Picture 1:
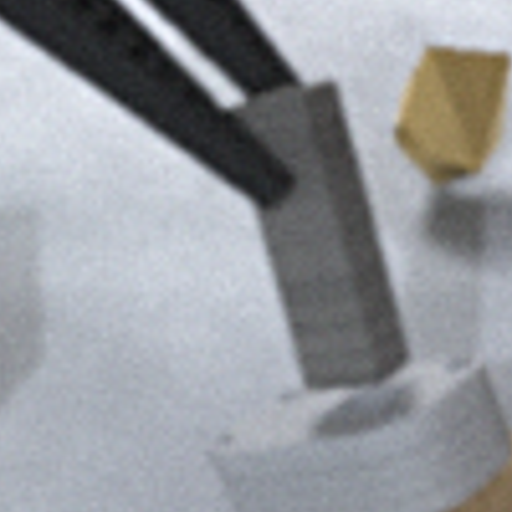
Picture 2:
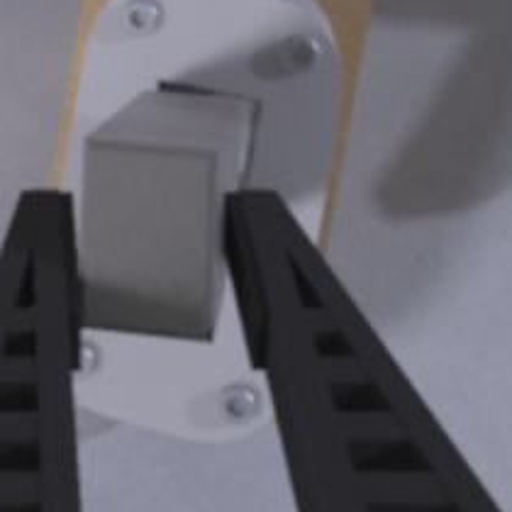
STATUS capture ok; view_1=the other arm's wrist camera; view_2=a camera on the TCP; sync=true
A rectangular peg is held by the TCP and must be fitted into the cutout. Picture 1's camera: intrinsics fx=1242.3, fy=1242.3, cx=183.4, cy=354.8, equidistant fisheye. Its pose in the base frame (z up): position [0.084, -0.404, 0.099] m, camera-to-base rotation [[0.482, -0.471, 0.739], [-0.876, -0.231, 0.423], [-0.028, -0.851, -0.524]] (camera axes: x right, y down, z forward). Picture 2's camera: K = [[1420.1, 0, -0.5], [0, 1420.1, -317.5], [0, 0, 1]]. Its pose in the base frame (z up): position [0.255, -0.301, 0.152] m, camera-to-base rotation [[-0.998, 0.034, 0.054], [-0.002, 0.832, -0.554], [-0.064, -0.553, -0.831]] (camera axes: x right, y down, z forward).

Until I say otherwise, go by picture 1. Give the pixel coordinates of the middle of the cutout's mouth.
[363, 401]

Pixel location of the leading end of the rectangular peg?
[359, 378]

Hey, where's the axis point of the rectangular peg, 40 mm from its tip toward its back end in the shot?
[293, 140]

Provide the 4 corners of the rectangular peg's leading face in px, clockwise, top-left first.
[311, 391], [340, 370], [406, 365], [379, 386]

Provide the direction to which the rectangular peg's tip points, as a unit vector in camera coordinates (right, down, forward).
[0.28, 0.93, 0.22]

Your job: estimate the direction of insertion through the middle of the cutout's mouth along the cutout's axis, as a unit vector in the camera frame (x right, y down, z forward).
[0.40, 0.91, 0.14]

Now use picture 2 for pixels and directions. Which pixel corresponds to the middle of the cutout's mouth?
[196, 157]

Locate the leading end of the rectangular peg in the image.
[190, 160]

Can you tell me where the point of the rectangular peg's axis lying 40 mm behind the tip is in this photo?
[155, 222]

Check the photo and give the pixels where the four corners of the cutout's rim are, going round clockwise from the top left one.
[158, 80], [258, 103], [234, 236], [134, 211]

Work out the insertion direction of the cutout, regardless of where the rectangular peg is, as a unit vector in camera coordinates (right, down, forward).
[0.19, 0.05, 0.98]

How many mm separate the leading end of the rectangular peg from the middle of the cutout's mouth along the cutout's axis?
3.8 mm

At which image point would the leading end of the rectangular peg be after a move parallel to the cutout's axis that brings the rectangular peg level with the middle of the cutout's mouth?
[192, 151]

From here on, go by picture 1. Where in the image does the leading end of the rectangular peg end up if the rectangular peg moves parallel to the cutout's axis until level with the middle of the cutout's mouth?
[368, 399]

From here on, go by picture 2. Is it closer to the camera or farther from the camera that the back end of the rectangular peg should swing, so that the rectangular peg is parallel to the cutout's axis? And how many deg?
Farther, 7.7°

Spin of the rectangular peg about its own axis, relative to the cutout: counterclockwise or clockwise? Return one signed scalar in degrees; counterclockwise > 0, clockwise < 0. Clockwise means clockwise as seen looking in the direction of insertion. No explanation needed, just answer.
9.0

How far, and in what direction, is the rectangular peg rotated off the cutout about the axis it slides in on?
9.0 degrees counterclockwise

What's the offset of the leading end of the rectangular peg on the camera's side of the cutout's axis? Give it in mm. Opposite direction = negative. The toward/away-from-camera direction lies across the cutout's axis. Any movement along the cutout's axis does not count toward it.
0.6

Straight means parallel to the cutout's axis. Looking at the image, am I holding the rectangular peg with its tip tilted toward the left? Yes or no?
No

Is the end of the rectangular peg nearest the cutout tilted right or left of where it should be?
right
